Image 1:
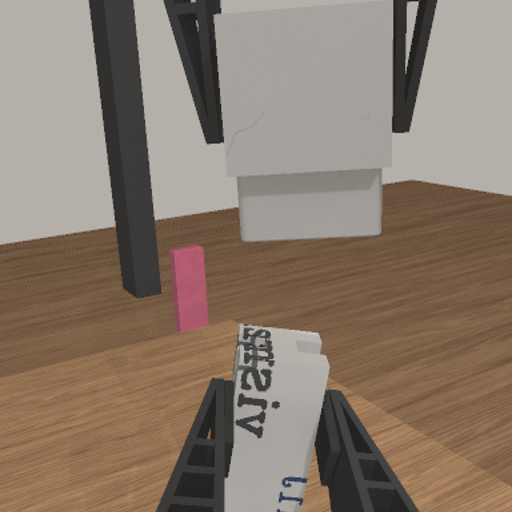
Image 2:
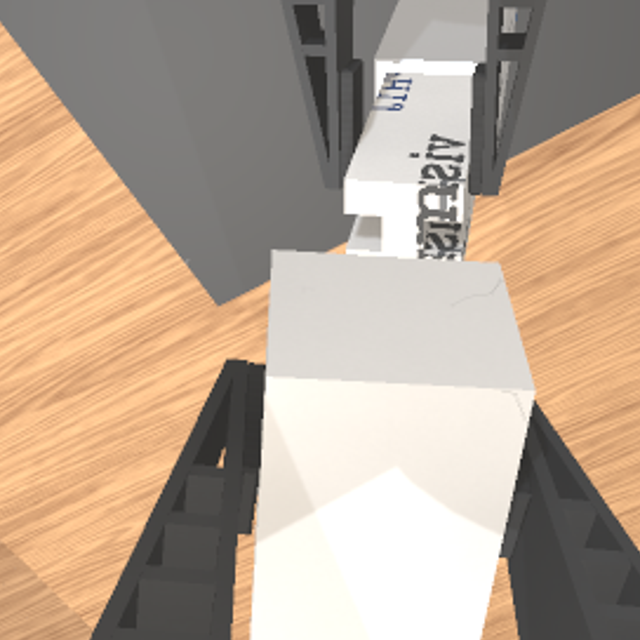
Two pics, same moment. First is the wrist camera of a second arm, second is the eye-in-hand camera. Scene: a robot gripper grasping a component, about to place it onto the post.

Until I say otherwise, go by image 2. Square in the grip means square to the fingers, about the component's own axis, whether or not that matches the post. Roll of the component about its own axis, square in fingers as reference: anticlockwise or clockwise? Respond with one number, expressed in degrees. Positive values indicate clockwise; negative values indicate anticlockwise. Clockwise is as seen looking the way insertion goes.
-3
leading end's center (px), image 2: [364, 335]
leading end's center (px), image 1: [310, 223]
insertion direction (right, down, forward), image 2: [0.19, -0.53, 0.83]
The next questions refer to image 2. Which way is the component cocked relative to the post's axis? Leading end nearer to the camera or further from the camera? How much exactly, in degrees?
further, 3°
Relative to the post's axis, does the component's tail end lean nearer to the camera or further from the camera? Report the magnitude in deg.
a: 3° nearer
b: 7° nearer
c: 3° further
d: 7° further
a
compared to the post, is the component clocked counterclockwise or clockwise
clockwise
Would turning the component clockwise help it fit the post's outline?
No.
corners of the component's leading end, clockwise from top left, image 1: [251, 213], [369, 207], [382, 235], [240, 242]
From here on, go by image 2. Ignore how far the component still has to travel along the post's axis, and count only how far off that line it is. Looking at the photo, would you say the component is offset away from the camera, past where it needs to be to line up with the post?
Yes
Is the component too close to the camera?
No.
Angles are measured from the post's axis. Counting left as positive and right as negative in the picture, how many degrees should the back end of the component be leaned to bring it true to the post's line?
12°
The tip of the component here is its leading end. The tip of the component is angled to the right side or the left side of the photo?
It is angled to the left side.
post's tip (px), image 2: [402, 235]
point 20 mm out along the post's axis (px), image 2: [386, 297]
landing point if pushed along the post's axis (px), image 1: [289, 343]
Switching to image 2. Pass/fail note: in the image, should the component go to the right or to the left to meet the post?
To the right
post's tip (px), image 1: [281, 344]
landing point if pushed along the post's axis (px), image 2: [391, 239]
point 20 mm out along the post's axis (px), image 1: [295, 265]
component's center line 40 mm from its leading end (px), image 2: [379, 519]
